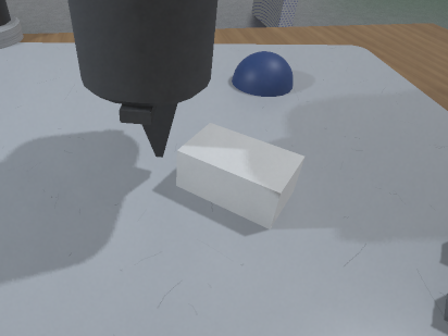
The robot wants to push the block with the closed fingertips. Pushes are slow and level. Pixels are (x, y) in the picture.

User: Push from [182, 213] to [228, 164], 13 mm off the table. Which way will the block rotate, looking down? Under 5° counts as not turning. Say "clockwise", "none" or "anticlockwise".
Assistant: clockwise
